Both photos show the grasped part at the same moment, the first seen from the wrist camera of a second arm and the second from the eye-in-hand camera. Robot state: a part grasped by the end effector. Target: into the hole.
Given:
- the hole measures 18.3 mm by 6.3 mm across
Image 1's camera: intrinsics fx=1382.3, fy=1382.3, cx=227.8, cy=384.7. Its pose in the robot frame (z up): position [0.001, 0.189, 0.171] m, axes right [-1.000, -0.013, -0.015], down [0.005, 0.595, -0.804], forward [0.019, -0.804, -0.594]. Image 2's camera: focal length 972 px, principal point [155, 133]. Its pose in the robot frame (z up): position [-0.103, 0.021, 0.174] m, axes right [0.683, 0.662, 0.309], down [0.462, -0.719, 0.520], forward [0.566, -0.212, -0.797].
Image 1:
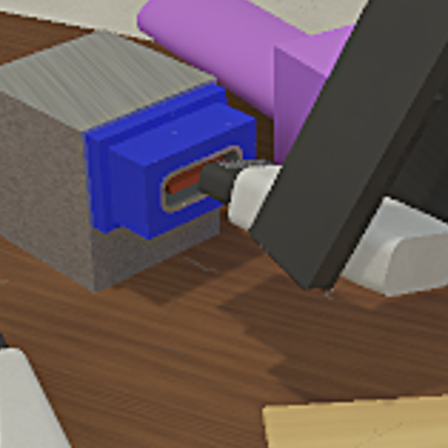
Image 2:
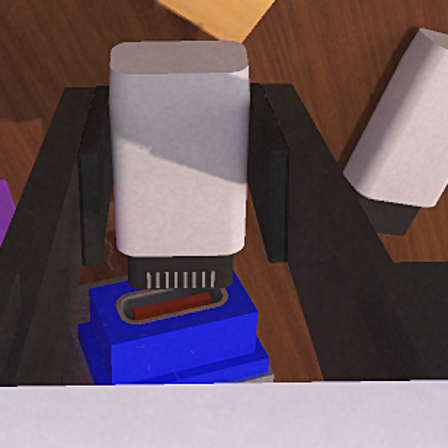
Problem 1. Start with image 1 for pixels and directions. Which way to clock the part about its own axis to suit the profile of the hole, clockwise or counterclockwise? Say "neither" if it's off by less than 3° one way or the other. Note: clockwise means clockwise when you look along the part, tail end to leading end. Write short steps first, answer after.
Across its leading end, its midline runs from [230, 190] to [236, 159]
Matched to the hole, that would run from [233, 189] to [233, 160]
So it's rolled about 18° clockwise
Answer: counterclockwise
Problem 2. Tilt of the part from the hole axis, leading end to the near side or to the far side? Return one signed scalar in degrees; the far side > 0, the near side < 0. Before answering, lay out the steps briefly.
Leading end at [233, 175]
30 mm back along its center line: [362, 234]
If it were straight, that would be at [359, 237]
The difference has a component of 2.0 px to the far side
At about 3.47 px/mm, that's 2.0 / 3.47 = 0.6 mm
Its tail end leans asin(0.6 / 30) = 1° that way, so its leading end points to the near side
Answer: -1
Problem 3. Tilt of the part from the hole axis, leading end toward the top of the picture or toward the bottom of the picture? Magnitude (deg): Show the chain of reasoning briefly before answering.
Leading end at [233, 175]
30 mm back along its center line: [362, 234]
If it were straight, that would be at [359, 237]
The difference has a component of 3.5 px toward the top of the picture
At about 6.18 px/mm, that's 3.5 / 6.18 = 0.6 mm
Its tail end leans asin(0.6 / 30) = 1° that way, so its leading end points toward the bottom of the picture
Answer: down, 1°
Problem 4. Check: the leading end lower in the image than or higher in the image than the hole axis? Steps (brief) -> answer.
Leading end at [233, 175], hole at [202, 178]
Gap along the axis ≈ 8.3 mm
Pushed straight in, it lands at [201, 160]
Its miss has a component of 16.4 px toward the top of the picture
Scale that way ≈ 5.59 px/mm
Offset = 16.4 / 5.59 = 2.9 mm
Answer: higher
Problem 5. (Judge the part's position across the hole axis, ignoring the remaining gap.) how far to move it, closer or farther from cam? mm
farther, 2.4 mm
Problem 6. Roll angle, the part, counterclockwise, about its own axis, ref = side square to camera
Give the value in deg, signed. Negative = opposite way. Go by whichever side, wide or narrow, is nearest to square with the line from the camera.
19
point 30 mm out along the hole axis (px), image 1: [322, 238]
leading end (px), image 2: [180, 278]
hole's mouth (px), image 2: [172, 300]
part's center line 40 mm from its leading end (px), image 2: [178, 74]
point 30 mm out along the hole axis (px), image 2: [174, 160]
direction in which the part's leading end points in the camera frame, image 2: [0.02, 0.83, 0.55]
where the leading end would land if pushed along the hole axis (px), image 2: [179, 314]
